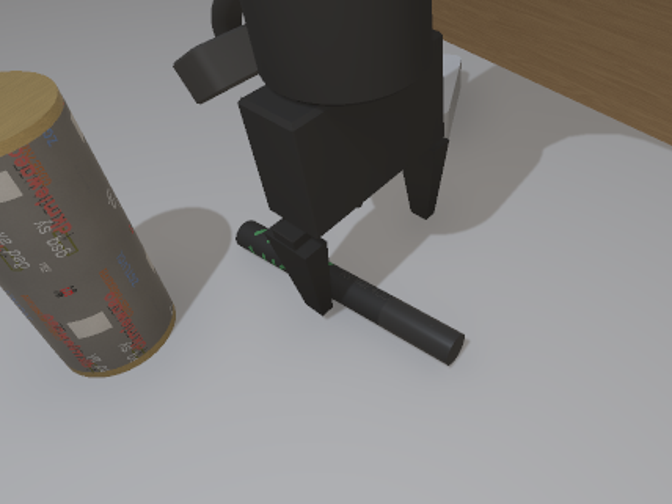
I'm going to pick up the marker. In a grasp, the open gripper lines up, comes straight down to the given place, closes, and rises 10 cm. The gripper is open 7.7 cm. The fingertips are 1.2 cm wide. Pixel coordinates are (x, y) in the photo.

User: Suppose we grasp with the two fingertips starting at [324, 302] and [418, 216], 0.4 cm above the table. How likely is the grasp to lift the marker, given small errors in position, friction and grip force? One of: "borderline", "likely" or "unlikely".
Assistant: likely
